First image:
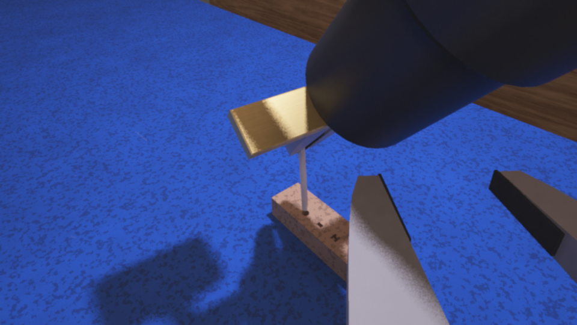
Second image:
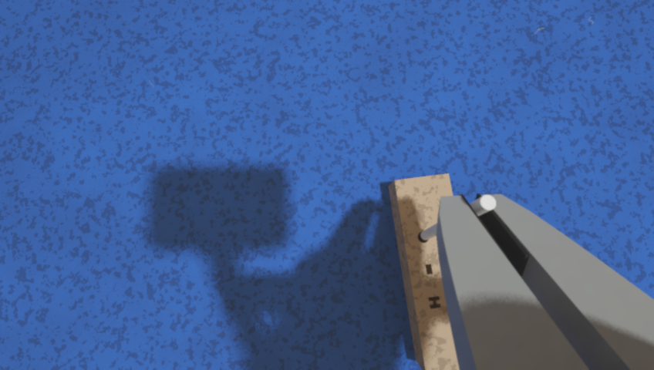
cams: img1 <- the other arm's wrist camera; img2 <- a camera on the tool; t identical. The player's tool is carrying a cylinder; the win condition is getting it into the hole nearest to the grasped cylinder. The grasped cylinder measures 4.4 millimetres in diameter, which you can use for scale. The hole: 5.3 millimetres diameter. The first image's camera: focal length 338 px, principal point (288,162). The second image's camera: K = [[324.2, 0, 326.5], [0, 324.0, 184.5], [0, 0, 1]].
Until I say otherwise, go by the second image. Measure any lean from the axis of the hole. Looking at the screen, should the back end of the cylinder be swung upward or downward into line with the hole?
downward
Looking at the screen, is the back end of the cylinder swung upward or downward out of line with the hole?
upward
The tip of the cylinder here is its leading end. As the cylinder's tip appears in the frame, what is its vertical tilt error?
Tip tilted down
